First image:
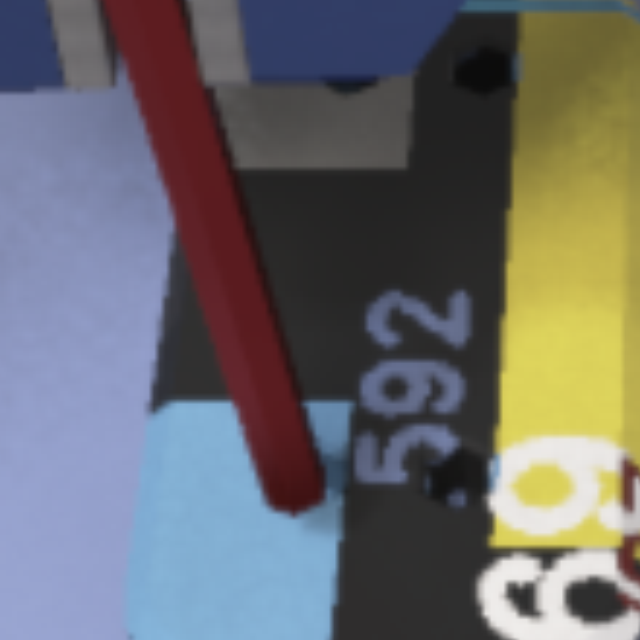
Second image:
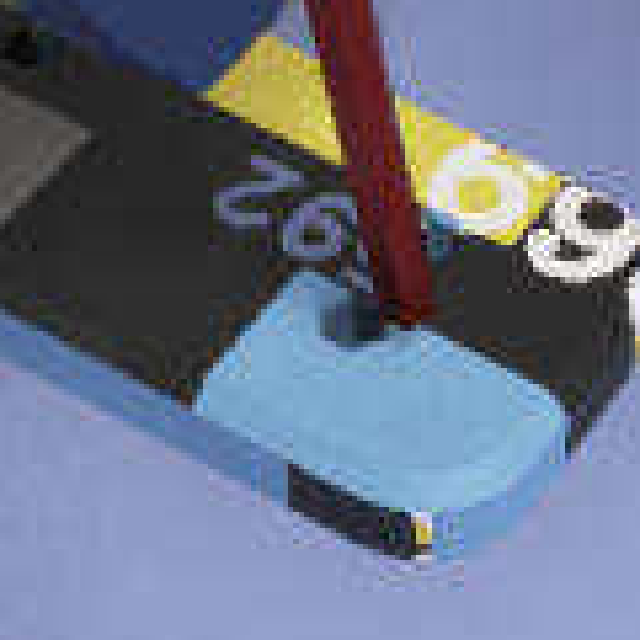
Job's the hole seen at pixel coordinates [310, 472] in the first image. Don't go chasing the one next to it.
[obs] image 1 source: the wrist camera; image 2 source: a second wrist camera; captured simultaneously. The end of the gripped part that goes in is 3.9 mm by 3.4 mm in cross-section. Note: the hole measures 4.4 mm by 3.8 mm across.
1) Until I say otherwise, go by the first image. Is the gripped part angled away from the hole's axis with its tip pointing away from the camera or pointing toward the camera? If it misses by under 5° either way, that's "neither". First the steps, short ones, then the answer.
Tip at (297, 494)
30 mm back along its center line: (173, 90)
If it were straight, that would be at (224, 139)
The difference has a component of 63.0 px away from the camera
At about 15.26 px/mm, that's 63.0 / 15.26 = 4.1 mm
Its upper end leans asin(4.1 / 30) = 8° that way, so its tip points toward the camera
So: toward

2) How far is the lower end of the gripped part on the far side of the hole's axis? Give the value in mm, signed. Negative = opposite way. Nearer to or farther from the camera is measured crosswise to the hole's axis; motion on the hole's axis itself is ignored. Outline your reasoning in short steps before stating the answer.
The first image: tip at (297, 494), hole at (310, 472)
The second image: tip at (409, 309), hole at (352, 320)
Let g be the gap along the axis, d the offset away from the first image's camera, and s the offset to the right in the first image
s ≈ -1.0 mm
In the first image it looks -1.1 mm out along the axis: 0.59 g + 0.81 d = -1.1
In the second image it looks 3.5 mm across the axis (right is positive): -0.94 d + 0.34 s = 3.5
Solving: g = 3.7 mm, d = -4.1 mm
So: -4.1

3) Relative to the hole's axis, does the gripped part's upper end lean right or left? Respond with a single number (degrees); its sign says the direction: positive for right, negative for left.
-4

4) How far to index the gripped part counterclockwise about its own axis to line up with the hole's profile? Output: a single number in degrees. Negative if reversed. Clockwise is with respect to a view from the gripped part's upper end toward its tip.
-2
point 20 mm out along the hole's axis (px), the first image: (267, 254)
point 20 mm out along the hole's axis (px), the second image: (350, 101)
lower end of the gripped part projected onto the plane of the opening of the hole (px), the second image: (408, 348)
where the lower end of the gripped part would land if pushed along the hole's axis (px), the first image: (305, 532)

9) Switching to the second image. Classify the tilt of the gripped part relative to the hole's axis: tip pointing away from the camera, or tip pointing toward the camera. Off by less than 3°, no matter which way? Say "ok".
ok

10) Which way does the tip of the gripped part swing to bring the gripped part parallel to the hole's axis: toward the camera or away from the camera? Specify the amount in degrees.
1° toward
